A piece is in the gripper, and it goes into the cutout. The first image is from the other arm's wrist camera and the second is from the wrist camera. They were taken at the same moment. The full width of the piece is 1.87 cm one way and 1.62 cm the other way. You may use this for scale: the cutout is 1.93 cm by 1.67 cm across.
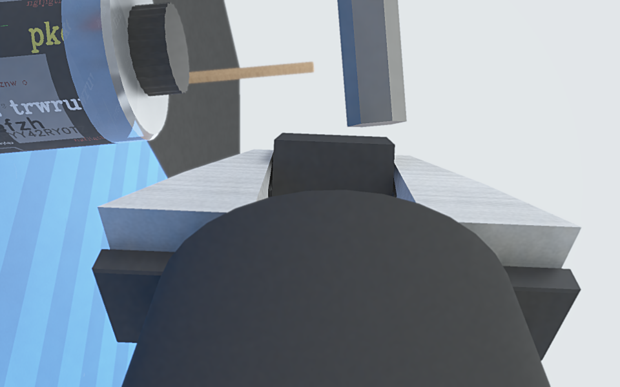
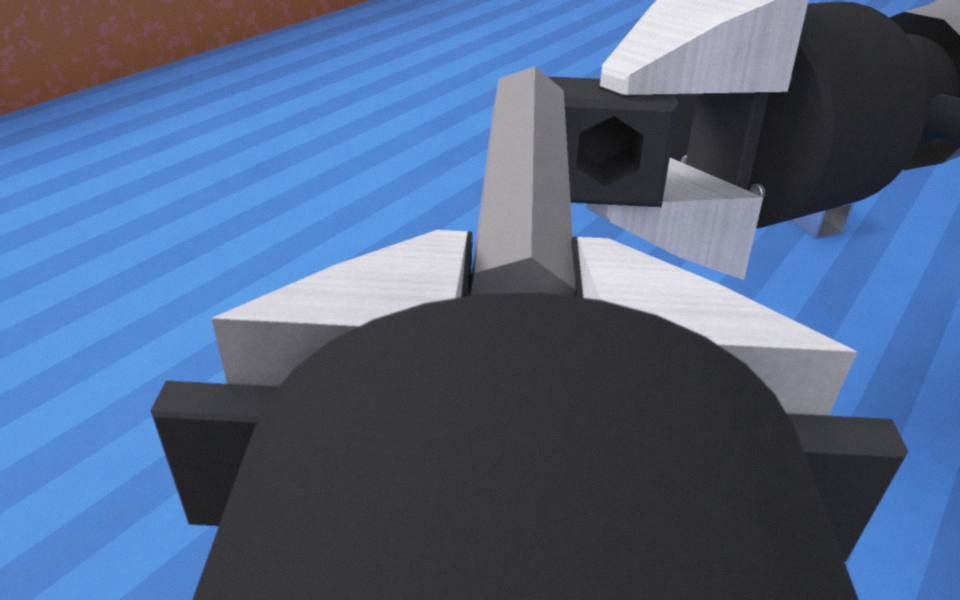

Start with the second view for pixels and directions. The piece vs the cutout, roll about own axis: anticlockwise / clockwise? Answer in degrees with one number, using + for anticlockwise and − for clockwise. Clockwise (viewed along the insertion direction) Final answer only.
-7

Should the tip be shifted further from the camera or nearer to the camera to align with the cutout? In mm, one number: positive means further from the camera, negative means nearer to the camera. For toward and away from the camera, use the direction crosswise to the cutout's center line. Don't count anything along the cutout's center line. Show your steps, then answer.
The second view: tip at (527, 102), cutout at (609, 151)
The first view: tip at (376, 124), cutout at (336, 136)
Let g be the gap along the axis, d the offset away from the second view's camera, and s the offset to the right in the second view
s ≈ -17.5 mm
In the second view it looks -18.6 mm out along the axis: 0.34 g + 0.93 d + 0.12 s = -18.6
In the first view it looks 4.4 mm out along the axis: 1.0 g + 0.01 d + 0.03 s = 4.4
Solving: g = 5.1 mm, d = -19.6 mm
Answer: 19.6

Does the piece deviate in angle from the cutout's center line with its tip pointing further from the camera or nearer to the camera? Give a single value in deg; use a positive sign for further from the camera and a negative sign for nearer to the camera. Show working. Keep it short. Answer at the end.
Tip at (527, 102)
50 mm back along its center line: (523, 200)
If it were straight, that would be at (532, 171)
The difference has a component of 26.7 px further from the camera
At about 4.84 px/mm, that's 26.7 / 4.84 = 5.5 mm
Its back end leans asin(5.5 / 50) = 6° that way, so its tip points nearer to the camera
Answer: -6

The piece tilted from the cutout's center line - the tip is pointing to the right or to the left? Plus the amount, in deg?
3° right

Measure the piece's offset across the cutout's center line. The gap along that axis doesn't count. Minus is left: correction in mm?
17.5 mm
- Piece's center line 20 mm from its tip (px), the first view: (371, 60)
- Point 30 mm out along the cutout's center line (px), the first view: (341, 23)
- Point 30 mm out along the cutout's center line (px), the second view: (624, 194)
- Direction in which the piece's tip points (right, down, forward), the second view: [0.07, -0.58, 0.81]
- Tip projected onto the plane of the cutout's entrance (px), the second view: (527, 96)
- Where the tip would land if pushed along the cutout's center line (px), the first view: (375, 140)
